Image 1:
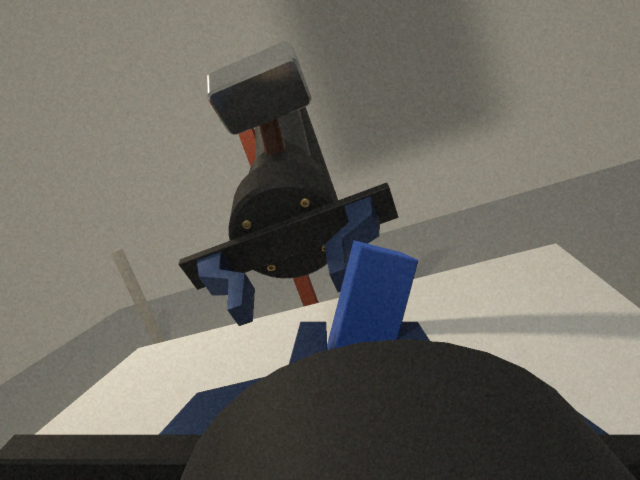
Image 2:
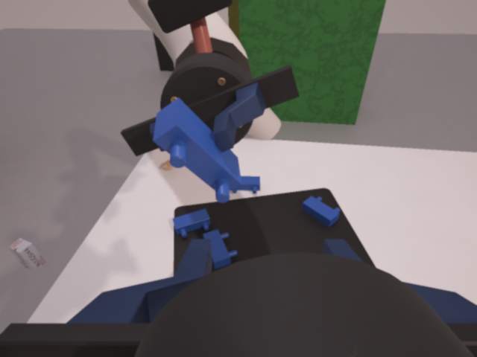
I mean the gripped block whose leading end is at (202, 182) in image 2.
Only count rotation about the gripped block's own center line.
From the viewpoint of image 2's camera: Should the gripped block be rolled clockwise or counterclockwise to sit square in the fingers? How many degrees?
clockwise, 14°
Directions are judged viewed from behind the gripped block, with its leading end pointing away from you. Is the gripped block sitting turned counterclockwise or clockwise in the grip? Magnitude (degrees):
clockwise, 14°
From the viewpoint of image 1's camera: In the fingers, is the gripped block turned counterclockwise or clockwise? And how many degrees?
clockwise, 14°
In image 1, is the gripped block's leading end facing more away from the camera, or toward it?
away
